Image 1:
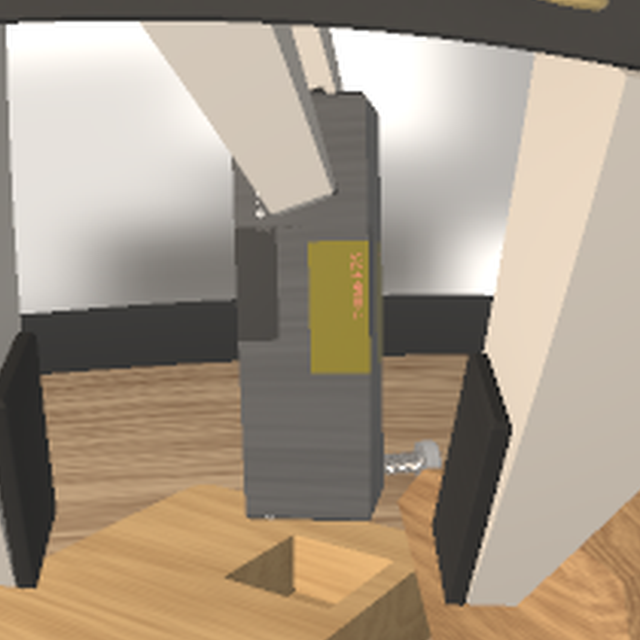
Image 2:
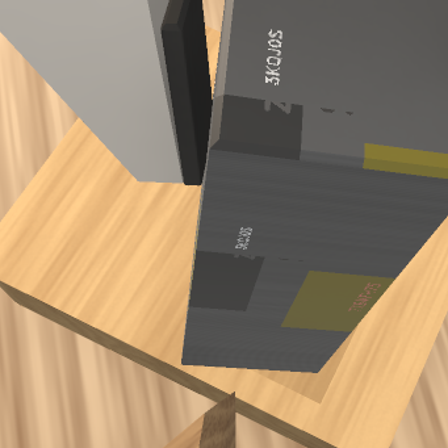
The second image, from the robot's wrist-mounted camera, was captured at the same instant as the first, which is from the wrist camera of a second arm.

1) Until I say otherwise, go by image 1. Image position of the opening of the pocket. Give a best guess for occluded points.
(309, 569)
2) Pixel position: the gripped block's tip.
(317, 504)
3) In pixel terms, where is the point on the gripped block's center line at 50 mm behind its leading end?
(312, 279)
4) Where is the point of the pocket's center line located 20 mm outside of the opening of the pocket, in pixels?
(308, 491)
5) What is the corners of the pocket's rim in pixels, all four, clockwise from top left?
(222, 577), (293, 534), (394, 560), (328, 609)
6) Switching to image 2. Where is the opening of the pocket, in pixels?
(290, 316)
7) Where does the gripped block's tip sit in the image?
(255, 304)
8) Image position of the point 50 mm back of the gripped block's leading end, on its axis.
(293, 203)
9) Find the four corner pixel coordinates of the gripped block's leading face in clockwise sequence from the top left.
(198, 242), (317, 253), (313, 369), (185, 361)
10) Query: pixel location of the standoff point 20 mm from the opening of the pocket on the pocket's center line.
(294, 290)
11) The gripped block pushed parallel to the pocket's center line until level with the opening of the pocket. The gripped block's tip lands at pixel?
(255, 329)
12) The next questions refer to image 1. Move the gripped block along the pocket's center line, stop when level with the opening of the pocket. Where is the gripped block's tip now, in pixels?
(318, 584)
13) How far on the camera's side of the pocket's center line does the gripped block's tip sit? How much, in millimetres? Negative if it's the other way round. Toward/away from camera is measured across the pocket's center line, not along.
+8.4
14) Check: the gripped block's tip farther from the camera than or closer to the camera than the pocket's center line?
closer
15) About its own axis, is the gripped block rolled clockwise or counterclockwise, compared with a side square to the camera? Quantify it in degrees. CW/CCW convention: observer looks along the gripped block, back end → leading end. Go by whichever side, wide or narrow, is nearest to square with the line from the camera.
clockwise, 10 degrees
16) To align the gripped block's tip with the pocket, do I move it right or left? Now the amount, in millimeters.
left, 2.0 mm
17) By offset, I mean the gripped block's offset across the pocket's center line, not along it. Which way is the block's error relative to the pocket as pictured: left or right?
Right
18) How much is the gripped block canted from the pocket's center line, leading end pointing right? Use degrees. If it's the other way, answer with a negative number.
+1
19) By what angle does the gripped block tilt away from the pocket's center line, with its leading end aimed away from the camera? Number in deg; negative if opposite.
-7
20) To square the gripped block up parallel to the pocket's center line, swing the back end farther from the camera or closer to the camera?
closer
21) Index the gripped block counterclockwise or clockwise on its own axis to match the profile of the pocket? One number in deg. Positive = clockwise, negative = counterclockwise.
+24
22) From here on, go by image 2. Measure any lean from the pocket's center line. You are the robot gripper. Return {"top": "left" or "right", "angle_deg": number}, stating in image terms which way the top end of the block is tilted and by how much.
{"top": "right", "angle_deg": 7}
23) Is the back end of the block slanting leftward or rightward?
It slants rightward.
